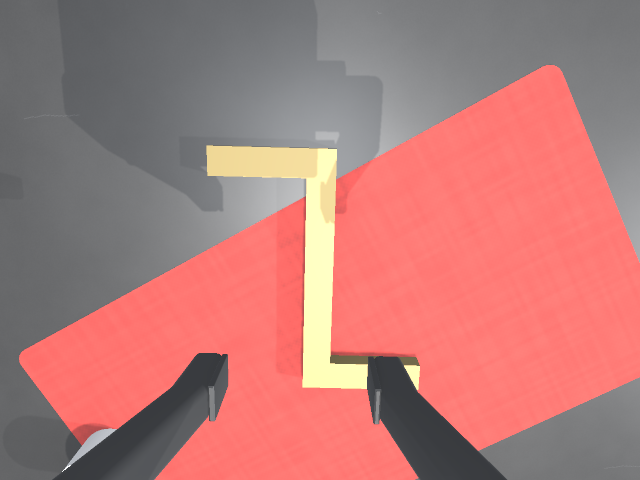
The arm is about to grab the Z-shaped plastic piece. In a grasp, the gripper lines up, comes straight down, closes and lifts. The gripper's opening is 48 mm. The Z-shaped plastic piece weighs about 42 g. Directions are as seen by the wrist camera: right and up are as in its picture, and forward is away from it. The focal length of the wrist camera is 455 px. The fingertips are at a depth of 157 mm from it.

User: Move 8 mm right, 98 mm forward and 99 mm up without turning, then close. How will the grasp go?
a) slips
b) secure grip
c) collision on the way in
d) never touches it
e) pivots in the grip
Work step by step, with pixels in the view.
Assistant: Open fingertips: (277, 143) and (362, 144)
Their height above the table: 3 mm
Way in: a finger hits the Z-shaped plastic piece at (275, 147).
Answer: c

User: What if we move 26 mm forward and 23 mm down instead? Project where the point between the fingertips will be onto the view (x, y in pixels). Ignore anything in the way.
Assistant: (301, 408)

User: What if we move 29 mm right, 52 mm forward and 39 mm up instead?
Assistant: (366, 254)

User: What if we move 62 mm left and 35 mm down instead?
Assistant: (119, 472)

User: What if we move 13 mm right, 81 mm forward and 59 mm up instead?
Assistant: (330, 213)
